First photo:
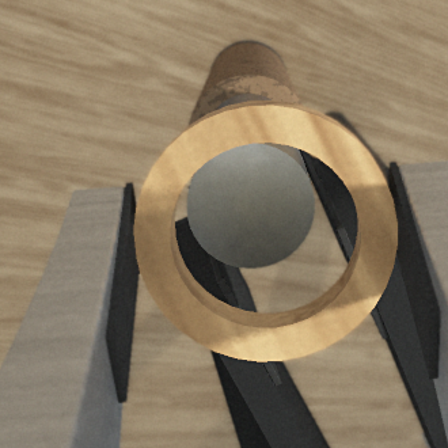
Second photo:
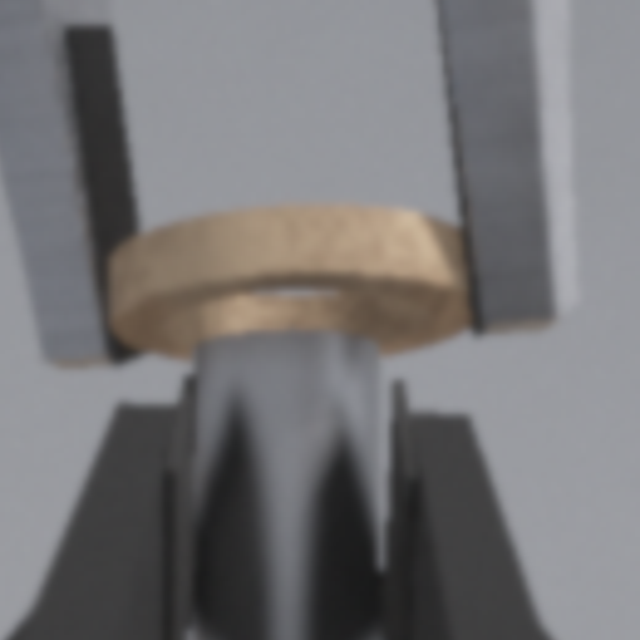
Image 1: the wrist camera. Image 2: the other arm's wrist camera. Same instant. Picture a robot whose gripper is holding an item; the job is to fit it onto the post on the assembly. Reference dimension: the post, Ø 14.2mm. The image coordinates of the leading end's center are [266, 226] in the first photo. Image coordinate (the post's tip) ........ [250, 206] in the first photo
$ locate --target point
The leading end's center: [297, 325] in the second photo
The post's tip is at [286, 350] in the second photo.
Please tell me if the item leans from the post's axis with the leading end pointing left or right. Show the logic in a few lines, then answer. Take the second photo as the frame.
Leading end at [297, 325]
10 mm back along its center line: [291, 197]
If it were straight, that would be at [296, 196]
The difference has a component of 4.7 px left
At about 13.21 px/mm, that's 4.7 / 13.21 = 0.4 mm
Its back end leans asin(0.4 / 10) = 2° that way, so its leading end points right
Answer: Right
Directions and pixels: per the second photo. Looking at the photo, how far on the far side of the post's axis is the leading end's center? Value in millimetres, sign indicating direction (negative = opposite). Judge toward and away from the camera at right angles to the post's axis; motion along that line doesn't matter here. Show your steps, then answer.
The second photo: leading end at [297, 325], post at [286, 350]
The first photo: leading end at [266, 226], post at [250, 206]
Let g be the gap along the axis, d the offset away from the second photo's camera, and s the offset to the right in the second photo
s ≈ 0.8 mm
In the second photo it looks 1.8 mm out along the axis: 0.97 g - 0.22 d = 1.8
In the first photo it looks 2.1 mm out along the axis: 0.21 g - 0.9 d - 0.37 s = 2.1
Solving: g = 1.3 mm, d = -2.4 mm
Answer: -2.4
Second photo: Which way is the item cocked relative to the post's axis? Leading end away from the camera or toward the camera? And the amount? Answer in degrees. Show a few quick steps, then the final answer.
Leading end at [297, 325]
10 mm back along its center line: [291, 197]
If it were straight, that would be at [296, 196]
The difference has a component of 0.4 px away from the camera
At about 3.95 px/mm, that's 0.4 / 3.95 = 0.1 mm
Its back end leans asin(0.1 / 10) = 1° that way, so its leading end points toward the camera
Answer: 1 degree toward
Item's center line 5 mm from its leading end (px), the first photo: [265, 237]
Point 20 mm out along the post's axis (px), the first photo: [251, 253]
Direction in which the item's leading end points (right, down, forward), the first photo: [0.03, -0.23, 0.97]
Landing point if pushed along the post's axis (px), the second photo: [297, 343]
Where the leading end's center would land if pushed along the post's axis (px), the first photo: [265, 223]
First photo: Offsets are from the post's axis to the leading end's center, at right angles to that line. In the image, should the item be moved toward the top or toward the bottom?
Top
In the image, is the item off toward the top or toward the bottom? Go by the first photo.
Bottom
